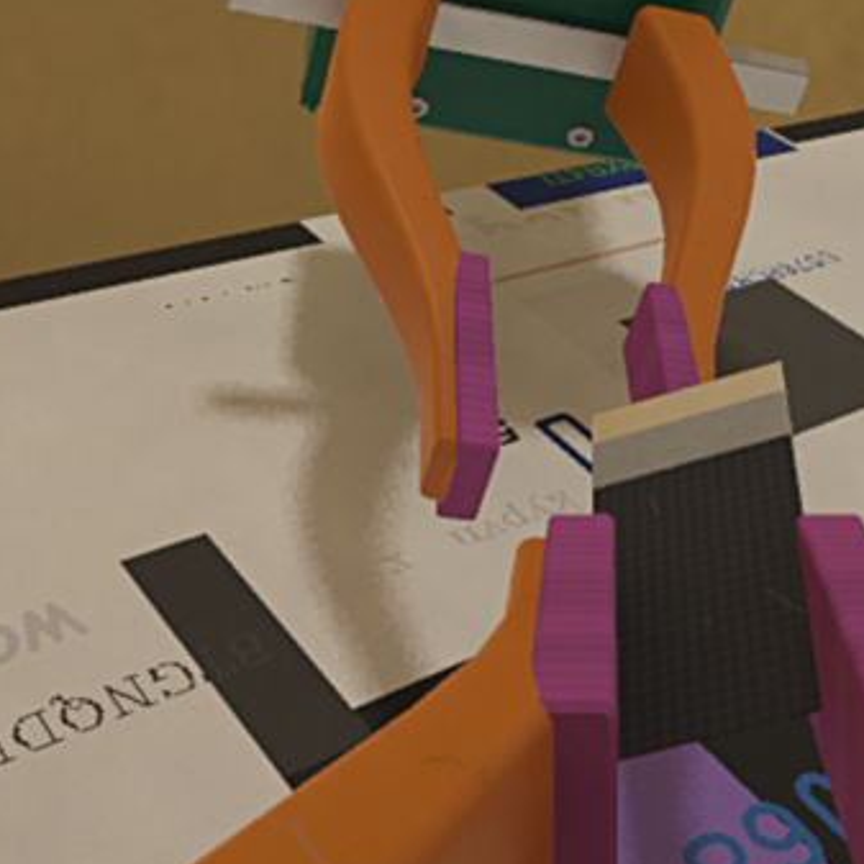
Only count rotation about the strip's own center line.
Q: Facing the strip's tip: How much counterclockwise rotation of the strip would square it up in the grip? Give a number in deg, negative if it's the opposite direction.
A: 20
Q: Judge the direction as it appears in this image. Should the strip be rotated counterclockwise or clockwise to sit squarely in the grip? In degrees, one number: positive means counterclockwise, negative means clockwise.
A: -20
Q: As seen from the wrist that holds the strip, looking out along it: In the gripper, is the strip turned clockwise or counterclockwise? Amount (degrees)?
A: counterclockwise, 20°
